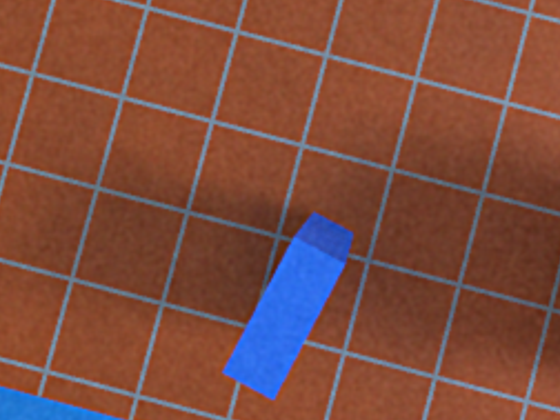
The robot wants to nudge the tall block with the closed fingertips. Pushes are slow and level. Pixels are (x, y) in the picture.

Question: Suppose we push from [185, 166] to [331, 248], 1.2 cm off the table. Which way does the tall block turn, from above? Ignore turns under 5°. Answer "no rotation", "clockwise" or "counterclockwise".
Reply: clockwise
